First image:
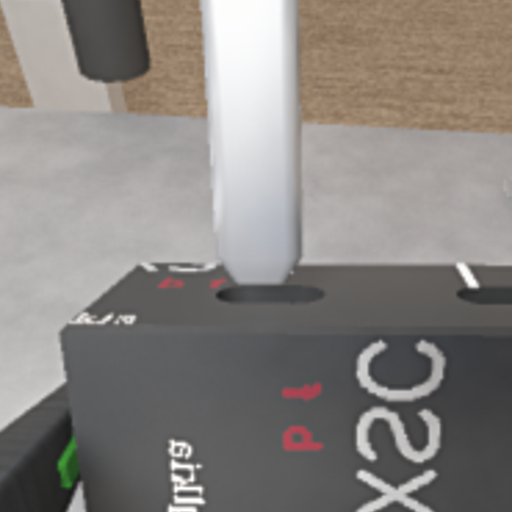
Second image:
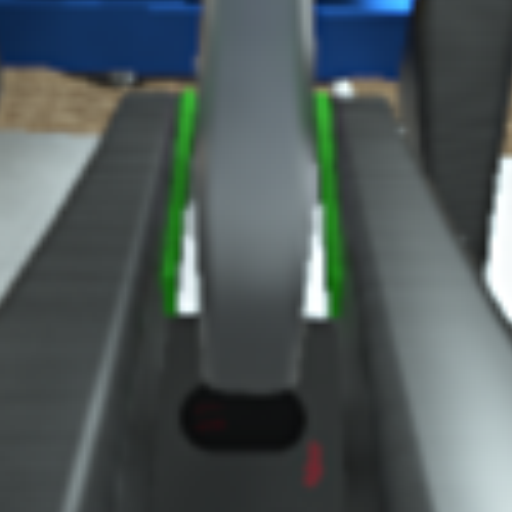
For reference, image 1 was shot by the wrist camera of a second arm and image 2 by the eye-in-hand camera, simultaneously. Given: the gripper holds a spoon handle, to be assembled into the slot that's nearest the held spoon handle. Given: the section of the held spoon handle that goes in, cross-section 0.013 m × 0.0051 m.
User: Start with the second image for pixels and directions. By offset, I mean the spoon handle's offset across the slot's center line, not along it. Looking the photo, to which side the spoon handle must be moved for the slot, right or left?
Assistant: Left
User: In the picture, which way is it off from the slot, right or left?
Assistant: right
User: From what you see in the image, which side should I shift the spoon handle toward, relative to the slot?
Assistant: The left
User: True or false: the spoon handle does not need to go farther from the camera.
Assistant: True
